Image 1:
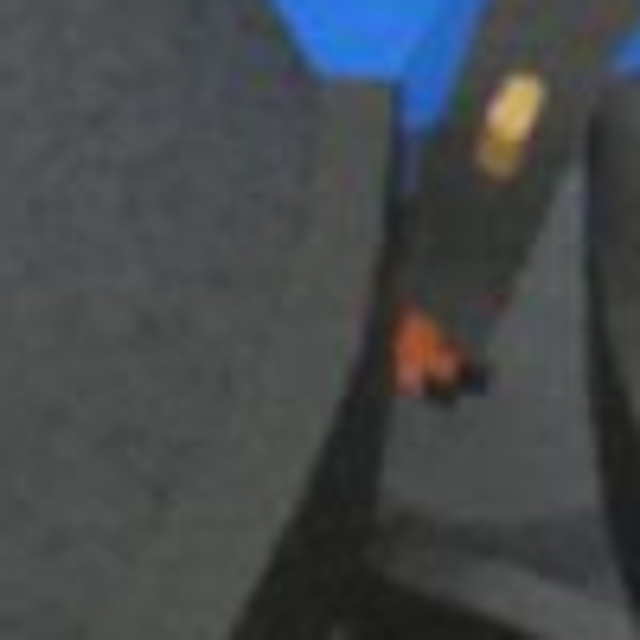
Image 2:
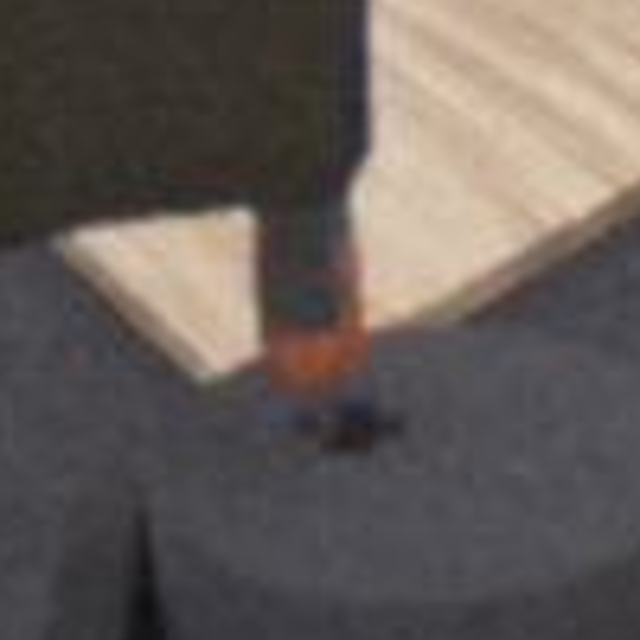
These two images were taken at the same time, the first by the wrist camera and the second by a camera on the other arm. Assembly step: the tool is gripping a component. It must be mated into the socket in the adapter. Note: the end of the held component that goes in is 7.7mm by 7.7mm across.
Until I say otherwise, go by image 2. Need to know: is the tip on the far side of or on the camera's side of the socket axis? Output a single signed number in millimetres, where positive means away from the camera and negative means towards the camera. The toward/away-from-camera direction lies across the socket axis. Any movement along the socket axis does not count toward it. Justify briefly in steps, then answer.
Image 2: tip at [312, 349], socket at [350, 425]
Image 1: tip at [416, 352], socket at [447, 370]
Let g be the gap along the axis, d the offset away from image 2's camera, and s the offset to the right in image 2
s ≈ -2.6 mm
In image 2 it looks 5.9 mm out along the axis: 0.88 g + 0.48 d + 0.01 s = 5.9
In image 1 it looks -2.9 mm across the axis (right is positive): -0.99 d + 0.16 s = -2.9
Solving: g = 5.4 mm, d = 2.5 mm
Answer: 2.5
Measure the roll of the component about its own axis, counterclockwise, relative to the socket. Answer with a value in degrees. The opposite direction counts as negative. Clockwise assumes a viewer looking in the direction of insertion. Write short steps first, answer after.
Across its tip, its midline runs from [261, 348] to [362, 350]
Matched to the socket, that would run from [261, 350] to [363, 348]
So it's rolled about 4° clockwise
Answer: -4
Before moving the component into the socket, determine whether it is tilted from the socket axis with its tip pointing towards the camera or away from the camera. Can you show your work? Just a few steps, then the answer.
If it were straight, the component would be seen about 64° from end-on
It's seen about 52° from end-on
Its tail end leans 64 - 52 = 12° towards the camera, so its tip points away from the camera
Answer: Away
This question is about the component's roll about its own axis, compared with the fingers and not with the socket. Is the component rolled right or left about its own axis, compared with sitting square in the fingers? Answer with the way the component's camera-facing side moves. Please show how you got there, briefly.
Across its tip, its midline runs from [261, 348] to [362, 350]
Square in the fingers, that would run from [262, 358] to [361, 340]
So it's rolled about 19° left
Answer: Left
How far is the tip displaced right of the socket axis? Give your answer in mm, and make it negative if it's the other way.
-2.6
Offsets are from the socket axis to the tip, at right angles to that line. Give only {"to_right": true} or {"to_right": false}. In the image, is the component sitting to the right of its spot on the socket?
{"to_right": false}
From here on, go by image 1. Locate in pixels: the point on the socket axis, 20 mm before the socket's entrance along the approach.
[457, 232]
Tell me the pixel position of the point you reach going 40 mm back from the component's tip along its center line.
[541, 58]
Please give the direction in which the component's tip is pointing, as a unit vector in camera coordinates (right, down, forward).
[-0.31, 0.62, 0.72]
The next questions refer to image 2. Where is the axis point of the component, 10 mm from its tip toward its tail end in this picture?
[305, 239]
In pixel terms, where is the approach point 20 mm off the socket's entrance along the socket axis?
[338, 176]
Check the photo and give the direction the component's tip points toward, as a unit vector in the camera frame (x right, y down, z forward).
[-0.03, 0.72, 0.69]
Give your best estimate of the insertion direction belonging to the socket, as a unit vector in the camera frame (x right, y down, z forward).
[-0.01, 0.85, 0.53]
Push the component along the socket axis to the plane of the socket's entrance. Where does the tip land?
[315, 412]
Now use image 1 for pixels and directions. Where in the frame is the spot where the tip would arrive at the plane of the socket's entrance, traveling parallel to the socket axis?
[414, 386]
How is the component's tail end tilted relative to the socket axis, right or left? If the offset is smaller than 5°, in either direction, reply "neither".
Right
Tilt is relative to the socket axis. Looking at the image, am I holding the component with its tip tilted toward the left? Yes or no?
Yes
